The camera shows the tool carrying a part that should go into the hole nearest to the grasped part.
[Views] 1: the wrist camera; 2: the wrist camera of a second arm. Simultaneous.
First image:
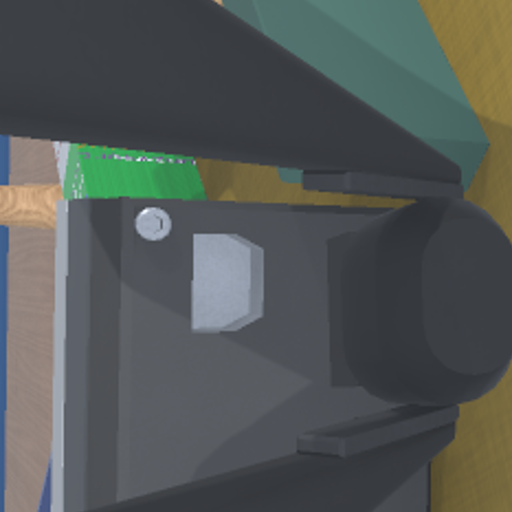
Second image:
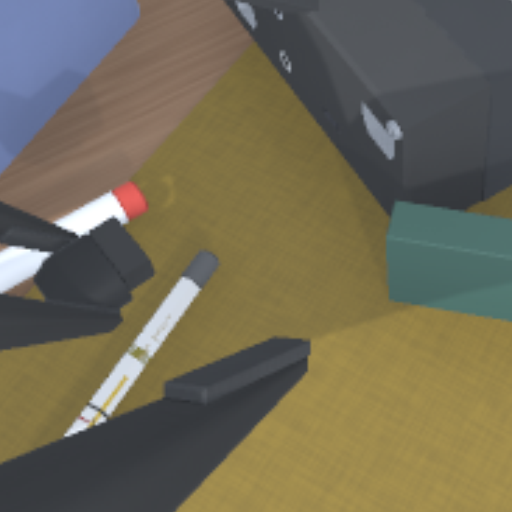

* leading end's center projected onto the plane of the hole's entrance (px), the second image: [377, 125]
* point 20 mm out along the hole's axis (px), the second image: [329, 158]

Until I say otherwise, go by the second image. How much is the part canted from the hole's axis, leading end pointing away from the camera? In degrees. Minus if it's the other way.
5

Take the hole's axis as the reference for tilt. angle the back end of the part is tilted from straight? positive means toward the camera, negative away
+5°
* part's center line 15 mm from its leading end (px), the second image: [94, 276]
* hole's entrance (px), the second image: [378, 133]

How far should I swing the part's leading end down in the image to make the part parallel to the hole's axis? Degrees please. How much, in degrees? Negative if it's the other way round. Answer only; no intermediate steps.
6
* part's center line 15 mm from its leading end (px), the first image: [421, 304]

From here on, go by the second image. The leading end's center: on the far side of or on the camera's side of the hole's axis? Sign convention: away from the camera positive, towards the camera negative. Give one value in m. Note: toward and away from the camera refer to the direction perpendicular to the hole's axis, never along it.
-0.0038

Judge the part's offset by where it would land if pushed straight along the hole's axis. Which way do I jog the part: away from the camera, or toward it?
away
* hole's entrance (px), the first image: [228, 282]
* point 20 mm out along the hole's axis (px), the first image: [257, 287]
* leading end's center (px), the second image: [137, 248]
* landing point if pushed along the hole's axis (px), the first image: [206, 283]
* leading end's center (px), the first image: [377, 312]
